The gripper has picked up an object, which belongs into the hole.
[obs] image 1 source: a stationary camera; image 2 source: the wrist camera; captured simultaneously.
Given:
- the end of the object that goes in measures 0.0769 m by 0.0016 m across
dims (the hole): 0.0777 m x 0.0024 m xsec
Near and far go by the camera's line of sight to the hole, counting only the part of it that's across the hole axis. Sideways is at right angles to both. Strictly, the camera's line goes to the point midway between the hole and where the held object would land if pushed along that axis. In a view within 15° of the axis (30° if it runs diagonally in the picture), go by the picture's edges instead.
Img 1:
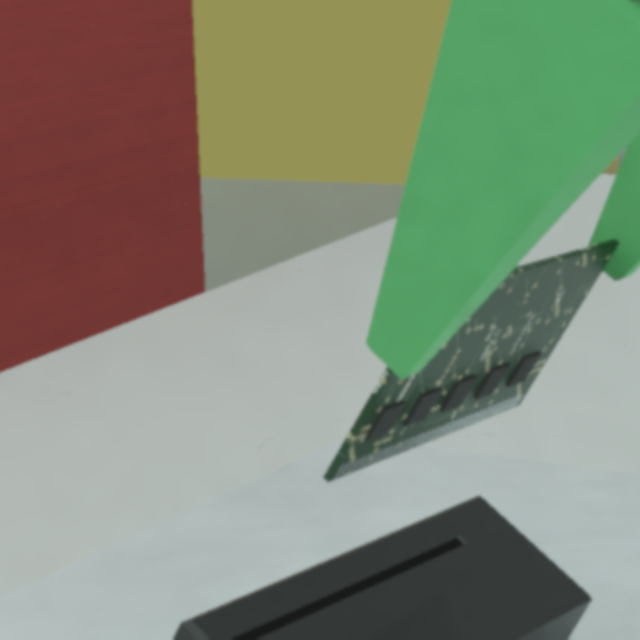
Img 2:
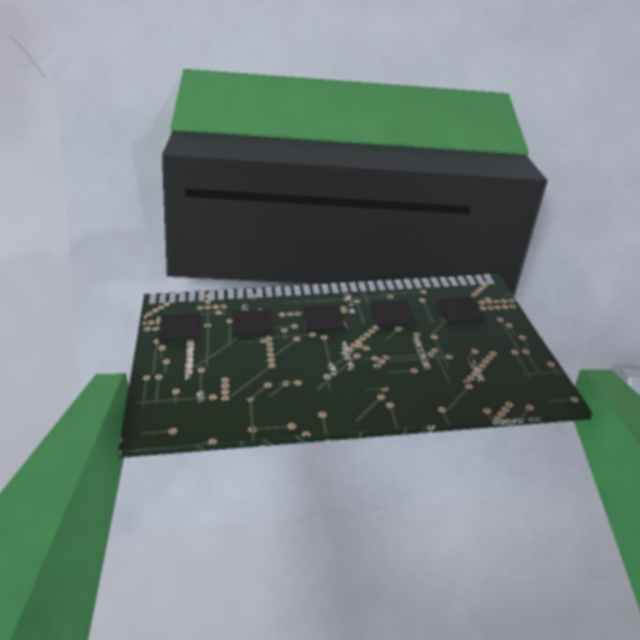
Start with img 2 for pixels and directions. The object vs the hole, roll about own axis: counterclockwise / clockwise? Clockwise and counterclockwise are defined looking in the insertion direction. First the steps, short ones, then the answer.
Across its leading end, its midline runs from [152, 296] to [490, 276]
Matched to the hole, that would run from [151, 285] to [487, 287]
So it's rolled about 4° counterclockwise
So: counterclockwise

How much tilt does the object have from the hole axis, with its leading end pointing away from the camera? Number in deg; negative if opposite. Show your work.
Leading end at [325, 286]
30 mm back along its center line: [349, 375]
If it were straight, that would be at [333, 374]
The difference has a component of 3.4 px away from the camera
At about 4.39 px/mm, that's 3.4 / 4.39 = 0.8 mm
Its tail end leans asin(0.8 / 30) = 2° that way, so its leading end points towards the camera
So: -2

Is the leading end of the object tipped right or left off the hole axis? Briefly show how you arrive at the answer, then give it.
Leading end at [325, 286]
30 mm back along its center line: [349, 375]
If it were straight, that would be at [333, 374]
The difference has a component of 15.1 px right
At about 5.62 px/mm, that's 15.1 / 5.62 = 2.7 mm
Its tail end leans asin(2.7 / 30) = 5° that way, so its leading end points left
So: left

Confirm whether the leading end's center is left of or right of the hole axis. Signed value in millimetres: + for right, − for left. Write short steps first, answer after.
Leading end at [325, 286], hole at [330, 202]
Gap along the axis ≈ 43.5 mm
Pushed straight in, it lands at [318, 202]
Its miss has a component of 11.5 px left
Scale that way ≈ 3.69 px/mm
Offset = 11.5 / 3.69 = 3.1 mm
So: -3.1
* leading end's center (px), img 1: [428, 439]
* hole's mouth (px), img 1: [355, 587]
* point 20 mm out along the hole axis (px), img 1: [392, 519]
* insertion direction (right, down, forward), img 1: [-0.36, 0.81, 0.46]
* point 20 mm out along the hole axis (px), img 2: [334, 236]
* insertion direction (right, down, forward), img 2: [-0.03, -0.53, 0.84]
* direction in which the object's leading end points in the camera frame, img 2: [-0.12, -0.54, 0.83]
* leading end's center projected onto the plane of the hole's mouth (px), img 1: [347, 592]

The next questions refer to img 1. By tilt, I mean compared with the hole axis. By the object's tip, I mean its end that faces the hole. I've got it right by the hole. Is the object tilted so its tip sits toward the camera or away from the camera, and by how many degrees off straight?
Tip toward the camera, 5°

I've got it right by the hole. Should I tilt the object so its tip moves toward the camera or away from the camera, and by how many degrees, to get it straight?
Tip away from the camera, 5°

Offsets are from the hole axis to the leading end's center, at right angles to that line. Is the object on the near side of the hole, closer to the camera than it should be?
Yes

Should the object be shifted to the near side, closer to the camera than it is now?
No
